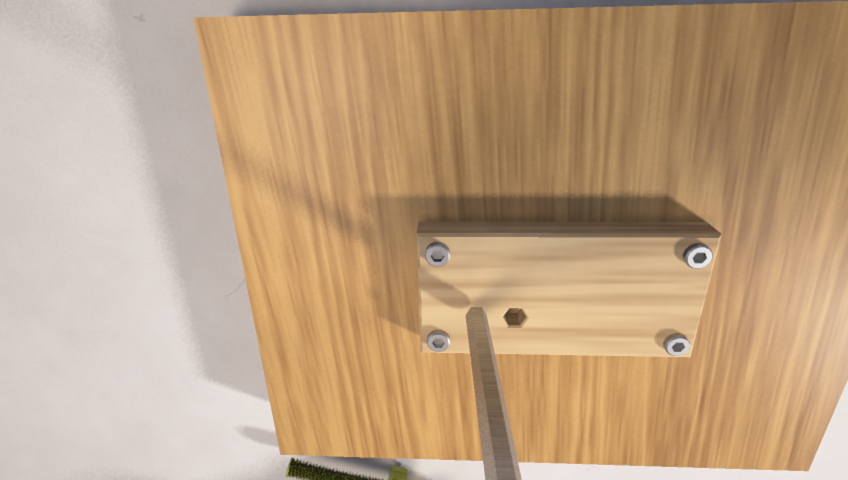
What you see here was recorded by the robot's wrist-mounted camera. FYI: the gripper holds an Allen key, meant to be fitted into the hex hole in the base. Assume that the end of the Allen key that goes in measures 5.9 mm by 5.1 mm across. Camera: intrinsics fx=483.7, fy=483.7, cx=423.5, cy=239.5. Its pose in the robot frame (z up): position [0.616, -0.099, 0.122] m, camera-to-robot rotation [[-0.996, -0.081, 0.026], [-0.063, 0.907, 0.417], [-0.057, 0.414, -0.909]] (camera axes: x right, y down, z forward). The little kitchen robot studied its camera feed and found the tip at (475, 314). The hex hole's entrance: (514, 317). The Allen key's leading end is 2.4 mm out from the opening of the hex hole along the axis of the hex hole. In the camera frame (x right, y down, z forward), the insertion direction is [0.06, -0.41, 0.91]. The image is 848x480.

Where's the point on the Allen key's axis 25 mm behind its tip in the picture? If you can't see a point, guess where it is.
(484, 364)
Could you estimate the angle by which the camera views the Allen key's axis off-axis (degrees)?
27
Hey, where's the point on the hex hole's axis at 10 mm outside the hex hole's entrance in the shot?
(519, 339)
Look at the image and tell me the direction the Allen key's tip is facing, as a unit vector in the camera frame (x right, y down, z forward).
[0.03, -0.30, 0.95]
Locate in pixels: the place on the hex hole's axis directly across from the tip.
(515, 322)
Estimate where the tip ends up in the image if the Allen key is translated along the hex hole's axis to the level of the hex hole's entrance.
(475, 309)
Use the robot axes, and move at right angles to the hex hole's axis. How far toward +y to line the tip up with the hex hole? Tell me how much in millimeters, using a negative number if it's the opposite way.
1.5
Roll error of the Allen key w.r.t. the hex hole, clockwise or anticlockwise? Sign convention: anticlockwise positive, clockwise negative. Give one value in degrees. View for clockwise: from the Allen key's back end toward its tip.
-2
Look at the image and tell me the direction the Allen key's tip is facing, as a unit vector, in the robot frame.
[0.02, 0.12, -0.99]
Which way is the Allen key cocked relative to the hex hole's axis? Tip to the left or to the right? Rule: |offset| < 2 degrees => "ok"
Left
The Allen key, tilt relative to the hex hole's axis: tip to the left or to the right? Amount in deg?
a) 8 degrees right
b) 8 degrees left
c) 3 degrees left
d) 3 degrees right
c
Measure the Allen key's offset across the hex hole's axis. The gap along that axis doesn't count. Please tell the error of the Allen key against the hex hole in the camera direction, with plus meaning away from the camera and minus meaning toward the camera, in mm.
-4.1 mm
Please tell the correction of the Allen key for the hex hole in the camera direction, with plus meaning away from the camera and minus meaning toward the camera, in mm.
+4.1 mm
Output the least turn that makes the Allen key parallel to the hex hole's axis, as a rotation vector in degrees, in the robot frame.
[-7, 1, 0]
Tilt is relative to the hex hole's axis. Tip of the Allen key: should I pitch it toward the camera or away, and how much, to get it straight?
Toward, 6°
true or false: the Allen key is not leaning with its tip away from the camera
false
